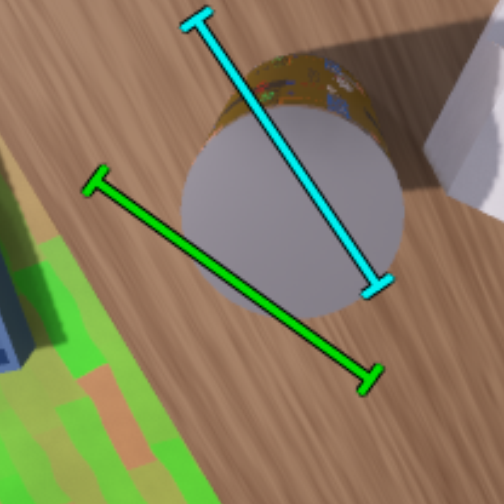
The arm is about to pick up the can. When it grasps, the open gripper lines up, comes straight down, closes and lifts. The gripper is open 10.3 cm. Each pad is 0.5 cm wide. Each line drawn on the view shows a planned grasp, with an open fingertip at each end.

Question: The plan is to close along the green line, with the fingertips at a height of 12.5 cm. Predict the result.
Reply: The fingers miss it, and close on air.
